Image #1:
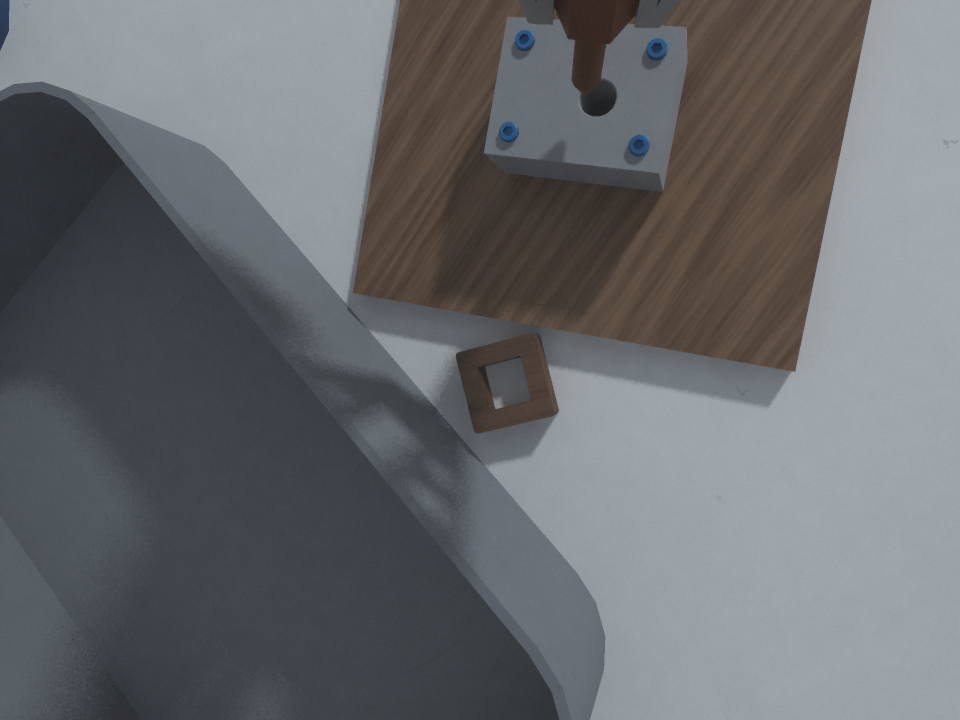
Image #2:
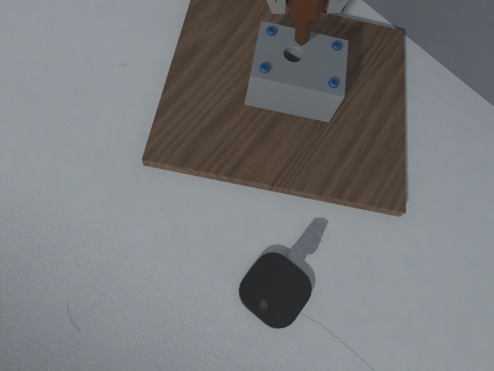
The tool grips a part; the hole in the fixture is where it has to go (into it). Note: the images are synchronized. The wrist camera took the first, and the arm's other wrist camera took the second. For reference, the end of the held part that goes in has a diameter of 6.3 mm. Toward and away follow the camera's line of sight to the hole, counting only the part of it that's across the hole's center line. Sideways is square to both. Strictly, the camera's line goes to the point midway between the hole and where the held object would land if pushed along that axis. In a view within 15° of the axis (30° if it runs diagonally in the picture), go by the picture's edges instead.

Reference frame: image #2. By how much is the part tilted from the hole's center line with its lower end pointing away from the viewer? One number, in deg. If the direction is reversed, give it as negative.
15

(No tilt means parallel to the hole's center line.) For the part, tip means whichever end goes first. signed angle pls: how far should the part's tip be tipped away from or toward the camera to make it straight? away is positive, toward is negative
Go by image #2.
-15°

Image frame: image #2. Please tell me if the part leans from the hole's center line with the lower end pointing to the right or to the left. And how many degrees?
right, 7 degrees

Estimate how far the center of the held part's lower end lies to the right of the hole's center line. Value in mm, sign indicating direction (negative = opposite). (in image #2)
2

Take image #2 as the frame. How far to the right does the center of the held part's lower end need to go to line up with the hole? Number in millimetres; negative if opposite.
-2

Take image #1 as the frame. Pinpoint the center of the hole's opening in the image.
(597, 97)

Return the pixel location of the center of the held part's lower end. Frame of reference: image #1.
(585, 87)

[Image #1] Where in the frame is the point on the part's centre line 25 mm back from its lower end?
(593, 15)

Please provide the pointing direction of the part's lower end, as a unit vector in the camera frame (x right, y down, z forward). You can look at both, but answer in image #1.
[0.07, 0.18, 0.98]

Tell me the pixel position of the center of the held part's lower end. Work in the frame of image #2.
(301, 42)

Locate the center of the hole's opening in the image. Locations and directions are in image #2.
(293, 54)

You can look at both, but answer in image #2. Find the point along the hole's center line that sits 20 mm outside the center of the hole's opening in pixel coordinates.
(305, 19)

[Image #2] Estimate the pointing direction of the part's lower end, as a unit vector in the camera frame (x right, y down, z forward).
[0.07, 0.18, 0.98]

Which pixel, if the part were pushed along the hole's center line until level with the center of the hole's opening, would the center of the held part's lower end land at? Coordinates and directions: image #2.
(297, 54)

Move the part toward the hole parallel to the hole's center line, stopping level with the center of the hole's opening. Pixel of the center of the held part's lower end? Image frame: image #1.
(589, 98)
